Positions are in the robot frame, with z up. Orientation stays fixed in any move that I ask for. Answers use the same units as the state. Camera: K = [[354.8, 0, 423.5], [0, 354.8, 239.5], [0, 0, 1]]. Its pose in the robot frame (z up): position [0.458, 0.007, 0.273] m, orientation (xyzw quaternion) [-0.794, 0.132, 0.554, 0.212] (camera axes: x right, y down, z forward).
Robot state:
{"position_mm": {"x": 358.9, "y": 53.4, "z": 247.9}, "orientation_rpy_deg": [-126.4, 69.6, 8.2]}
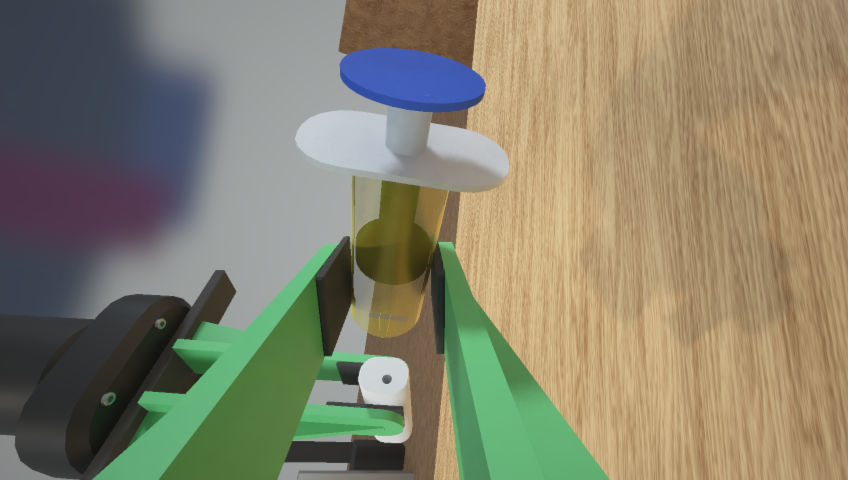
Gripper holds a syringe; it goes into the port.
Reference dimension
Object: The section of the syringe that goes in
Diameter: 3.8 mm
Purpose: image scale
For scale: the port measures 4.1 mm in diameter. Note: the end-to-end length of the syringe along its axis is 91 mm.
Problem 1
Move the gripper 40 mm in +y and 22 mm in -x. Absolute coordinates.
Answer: {"x": 336.9, "y": 93.4, "z": 247.9}
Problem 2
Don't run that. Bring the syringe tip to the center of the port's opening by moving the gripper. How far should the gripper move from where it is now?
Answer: {"x": -25.3, "y": -11.6, "z": -9.4}
